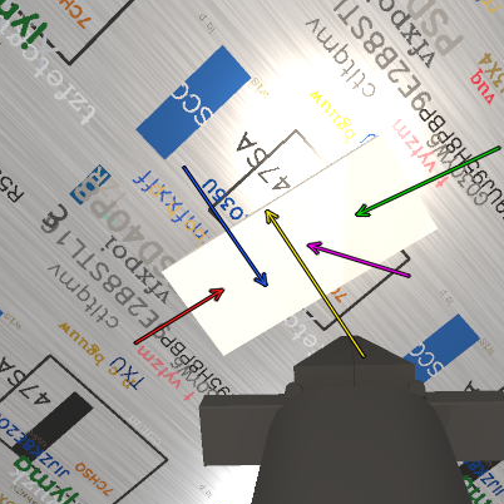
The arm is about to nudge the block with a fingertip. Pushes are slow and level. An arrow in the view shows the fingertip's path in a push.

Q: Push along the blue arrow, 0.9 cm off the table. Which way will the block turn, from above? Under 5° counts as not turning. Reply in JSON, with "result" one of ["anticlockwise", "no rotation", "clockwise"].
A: {"result": "anticlockwise"}
